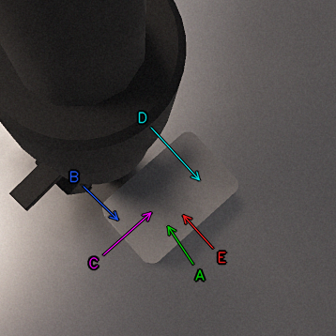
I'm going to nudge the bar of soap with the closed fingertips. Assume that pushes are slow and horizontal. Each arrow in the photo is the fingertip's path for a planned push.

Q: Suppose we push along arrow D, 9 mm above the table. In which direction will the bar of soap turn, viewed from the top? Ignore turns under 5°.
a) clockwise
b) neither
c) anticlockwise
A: a
